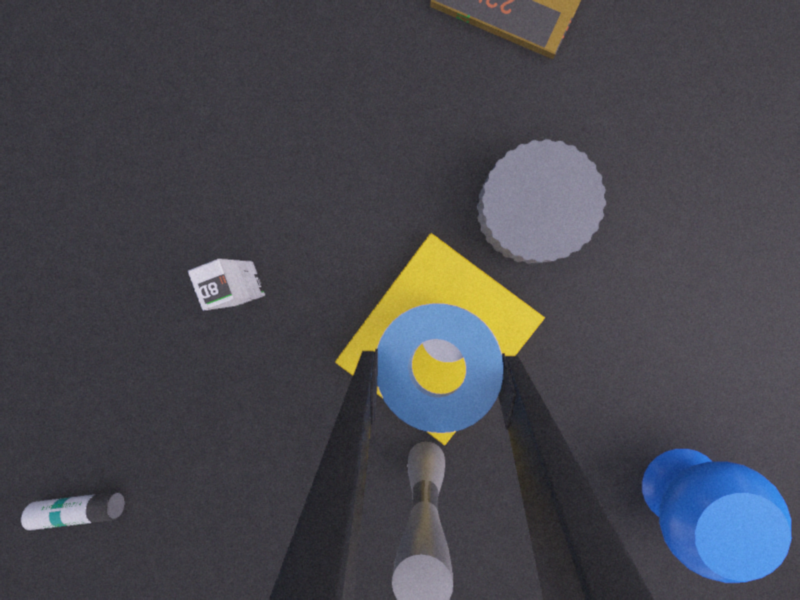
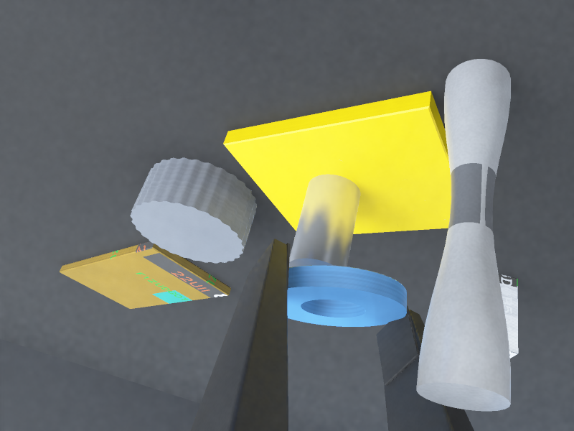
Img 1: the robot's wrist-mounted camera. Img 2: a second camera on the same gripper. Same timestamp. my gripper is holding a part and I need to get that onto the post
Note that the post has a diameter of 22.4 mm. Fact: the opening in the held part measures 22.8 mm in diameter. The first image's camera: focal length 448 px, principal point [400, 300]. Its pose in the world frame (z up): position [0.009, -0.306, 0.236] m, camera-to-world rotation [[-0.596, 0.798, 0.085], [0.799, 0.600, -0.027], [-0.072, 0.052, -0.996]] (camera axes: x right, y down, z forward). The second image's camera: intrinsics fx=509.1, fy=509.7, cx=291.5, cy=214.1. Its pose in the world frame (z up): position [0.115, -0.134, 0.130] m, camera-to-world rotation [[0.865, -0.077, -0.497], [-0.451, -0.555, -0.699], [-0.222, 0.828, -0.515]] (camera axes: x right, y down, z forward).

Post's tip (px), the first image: [448, 336]
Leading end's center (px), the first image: [439, 365]
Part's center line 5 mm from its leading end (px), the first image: [437, 367]
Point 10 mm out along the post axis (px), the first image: [449, 339]
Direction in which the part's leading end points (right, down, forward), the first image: [0.23, 0.00, 0.97]
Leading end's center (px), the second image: [334, 289]
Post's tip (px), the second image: [315, 272]
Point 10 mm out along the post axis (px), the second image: [310, 296]
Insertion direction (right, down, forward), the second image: [0.22, -0.83, 0.51]
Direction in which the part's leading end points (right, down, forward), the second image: [0.10, -0.90, 0.43]
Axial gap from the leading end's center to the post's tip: 9 mm
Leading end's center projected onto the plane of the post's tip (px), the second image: [338, 267]
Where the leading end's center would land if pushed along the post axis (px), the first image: [439, 361]

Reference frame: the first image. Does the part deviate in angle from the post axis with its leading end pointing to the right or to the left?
Right

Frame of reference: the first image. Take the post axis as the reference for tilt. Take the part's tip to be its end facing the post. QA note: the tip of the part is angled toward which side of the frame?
Right

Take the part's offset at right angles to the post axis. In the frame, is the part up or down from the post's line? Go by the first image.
It's down from the line in the frame.

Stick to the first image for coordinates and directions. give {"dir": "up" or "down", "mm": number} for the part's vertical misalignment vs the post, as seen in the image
{"dir": "down", "mm": 11}

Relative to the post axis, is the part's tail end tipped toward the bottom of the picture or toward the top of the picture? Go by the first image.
Up

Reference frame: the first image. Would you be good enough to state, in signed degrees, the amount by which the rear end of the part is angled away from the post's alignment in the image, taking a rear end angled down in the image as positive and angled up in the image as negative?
-3°

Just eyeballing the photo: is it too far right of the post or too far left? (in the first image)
It's too far left.

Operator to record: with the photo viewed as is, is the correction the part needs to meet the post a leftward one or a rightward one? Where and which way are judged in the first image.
Rightward
